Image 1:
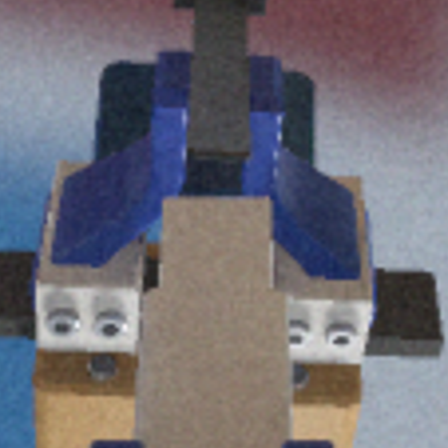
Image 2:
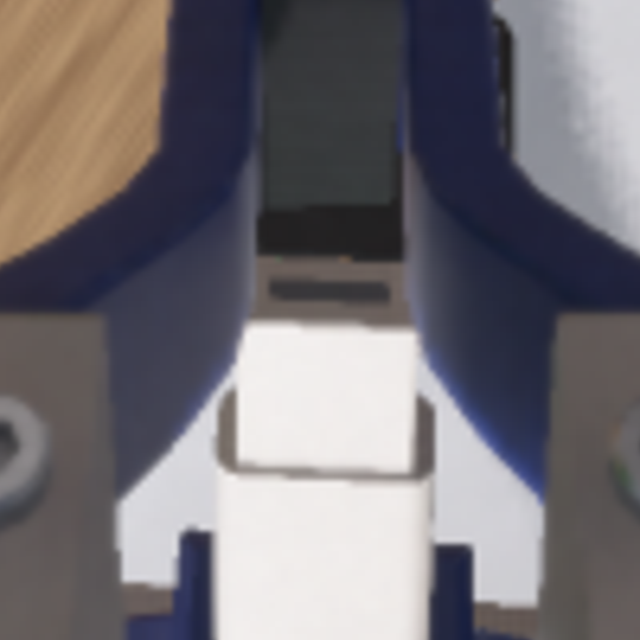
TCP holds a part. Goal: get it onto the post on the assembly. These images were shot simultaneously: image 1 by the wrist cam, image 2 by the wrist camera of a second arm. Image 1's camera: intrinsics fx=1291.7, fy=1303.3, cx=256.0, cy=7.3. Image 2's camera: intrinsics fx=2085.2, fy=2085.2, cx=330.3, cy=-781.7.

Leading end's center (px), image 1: [217, 213]
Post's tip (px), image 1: [218, 157]
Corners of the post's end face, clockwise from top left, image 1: [188, 152], [248, 156], [247, 161], [188, 157]
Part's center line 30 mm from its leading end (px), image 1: [213, 416]
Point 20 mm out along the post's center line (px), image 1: [217, 241]
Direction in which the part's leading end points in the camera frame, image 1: [-0.01, -0.65, 0.76]
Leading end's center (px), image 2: [329, 291]
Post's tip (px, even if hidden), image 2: [329, 198]
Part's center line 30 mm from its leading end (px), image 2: [323, 560]
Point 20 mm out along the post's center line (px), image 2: [328, 330]
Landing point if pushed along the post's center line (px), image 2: [329, 197]
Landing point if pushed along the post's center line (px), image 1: [218, 157]
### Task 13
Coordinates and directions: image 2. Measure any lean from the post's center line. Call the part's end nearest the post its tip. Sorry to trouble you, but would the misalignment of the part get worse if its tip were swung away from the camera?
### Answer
Yes
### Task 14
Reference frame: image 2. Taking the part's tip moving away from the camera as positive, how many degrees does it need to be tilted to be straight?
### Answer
-15°
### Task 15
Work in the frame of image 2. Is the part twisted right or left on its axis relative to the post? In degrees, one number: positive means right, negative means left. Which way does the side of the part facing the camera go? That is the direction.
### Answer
-4
